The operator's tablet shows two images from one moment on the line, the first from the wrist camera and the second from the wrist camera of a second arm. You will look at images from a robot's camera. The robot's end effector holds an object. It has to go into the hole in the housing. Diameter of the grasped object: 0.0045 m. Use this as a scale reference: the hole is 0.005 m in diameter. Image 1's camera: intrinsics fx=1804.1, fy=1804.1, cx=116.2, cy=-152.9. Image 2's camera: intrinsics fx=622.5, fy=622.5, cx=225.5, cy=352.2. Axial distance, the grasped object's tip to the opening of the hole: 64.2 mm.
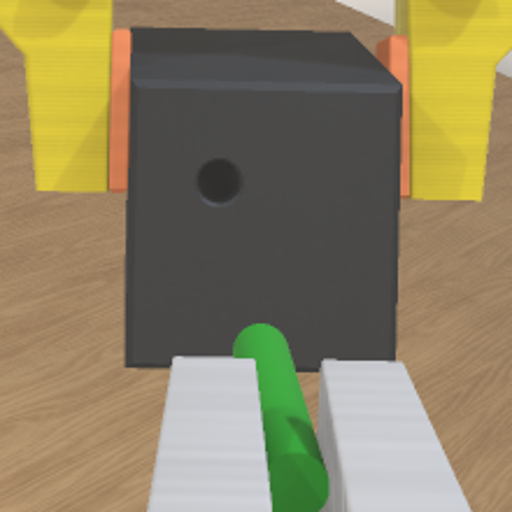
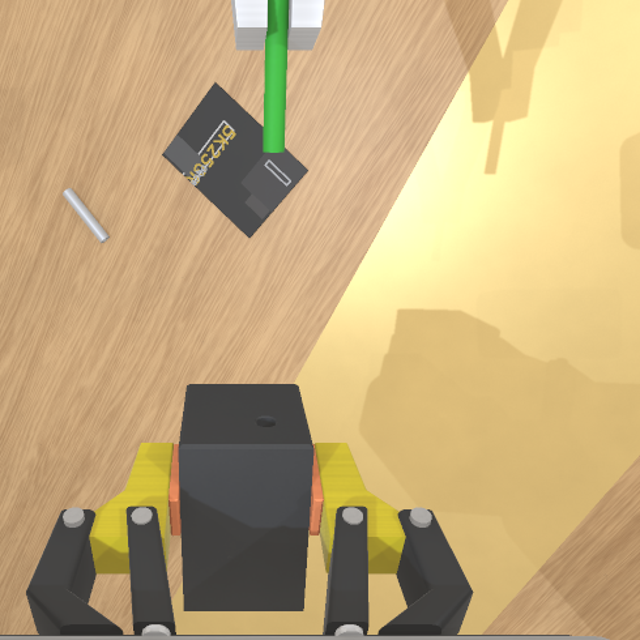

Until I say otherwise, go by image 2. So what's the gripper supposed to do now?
It's lined up and straight, so slide it straight in.
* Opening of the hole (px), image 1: (219, 182)
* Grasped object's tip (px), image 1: (260, 351)
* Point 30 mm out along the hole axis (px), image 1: (235, 245)
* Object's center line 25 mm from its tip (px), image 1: (289, 464)
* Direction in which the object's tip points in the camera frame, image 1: [0.00, -0.02, 1.00]
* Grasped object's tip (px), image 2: (273, 151)
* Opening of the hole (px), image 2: (266, 421)
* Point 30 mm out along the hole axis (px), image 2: (269, 307)
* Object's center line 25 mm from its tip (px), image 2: (277, 16)
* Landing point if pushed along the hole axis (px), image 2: (266, 421)
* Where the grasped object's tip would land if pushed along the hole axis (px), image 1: (219, 184)
